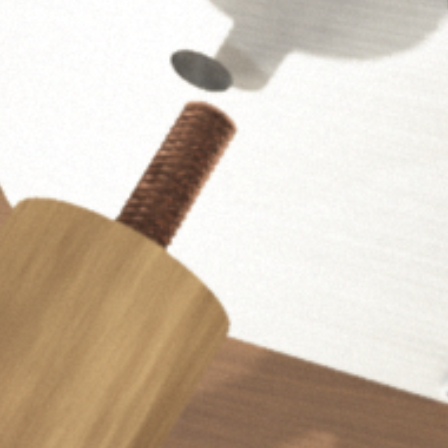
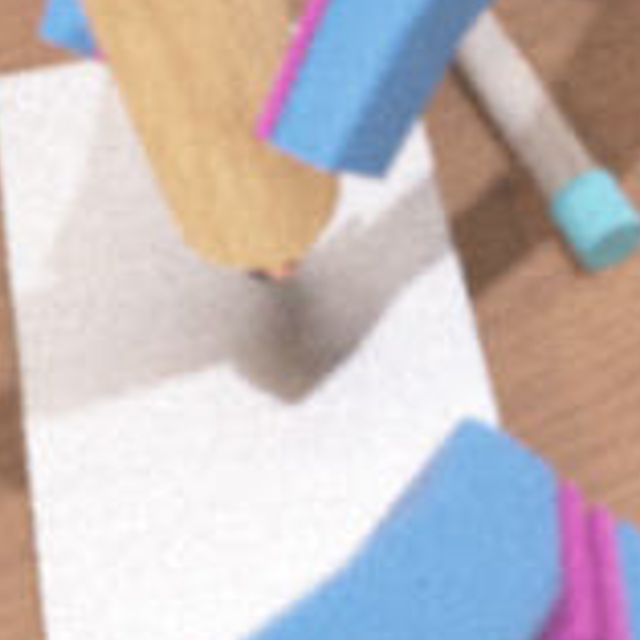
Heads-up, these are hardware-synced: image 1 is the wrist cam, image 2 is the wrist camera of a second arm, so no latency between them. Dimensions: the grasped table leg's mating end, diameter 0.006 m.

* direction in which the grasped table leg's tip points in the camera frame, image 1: [0.52, -0.79, 0.32]
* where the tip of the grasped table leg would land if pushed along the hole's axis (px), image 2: (283, 272)
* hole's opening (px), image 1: (200, 71)
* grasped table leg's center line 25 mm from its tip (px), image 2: (246, 167)
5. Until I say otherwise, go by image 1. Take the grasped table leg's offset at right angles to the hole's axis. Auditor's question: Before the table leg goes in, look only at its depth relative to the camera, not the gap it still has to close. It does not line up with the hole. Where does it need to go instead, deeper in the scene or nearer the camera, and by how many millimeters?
Nearer the camera, 1.0 mm
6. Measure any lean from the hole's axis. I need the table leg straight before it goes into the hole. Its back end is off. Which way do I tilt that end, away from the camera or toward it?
Toward the camera.
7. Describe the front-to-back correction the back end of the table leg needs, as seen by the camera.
Leaning toward the camera
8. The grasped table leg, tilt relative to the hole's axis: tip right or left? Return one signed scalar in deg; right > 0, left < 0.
2.9
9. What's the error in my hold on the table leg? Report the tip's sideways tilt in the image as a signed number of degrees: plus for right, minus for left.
2.9°
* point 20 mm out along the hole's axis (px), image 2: (248, 182)
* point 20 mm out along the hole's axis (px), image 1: (111, 236)
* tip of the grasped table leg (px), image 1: (211, 117)
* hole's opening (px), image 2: (266, 261)
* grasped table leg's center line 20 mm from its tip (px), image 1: (110, 285)
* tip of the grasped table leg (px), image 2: (281, 259)
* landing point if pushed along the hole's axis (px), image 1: (225, 90)
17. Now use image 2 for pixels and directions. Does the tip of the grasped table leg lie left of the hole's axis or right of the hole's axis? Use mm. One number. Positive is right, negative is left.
2.1
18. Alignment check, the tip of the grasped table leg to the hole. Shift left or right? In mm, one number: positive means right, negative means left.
-2.1
